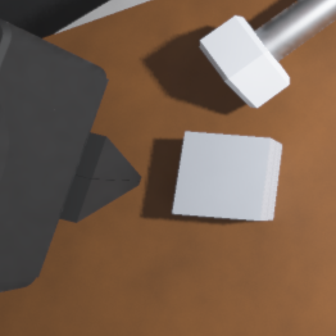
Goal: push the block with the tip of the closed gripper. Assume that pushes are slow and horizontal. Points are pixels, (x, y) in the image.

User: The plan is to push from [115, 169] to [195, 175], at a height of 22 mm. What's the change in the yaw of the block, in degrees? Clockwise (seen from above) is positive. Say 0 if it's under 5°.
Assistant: 0
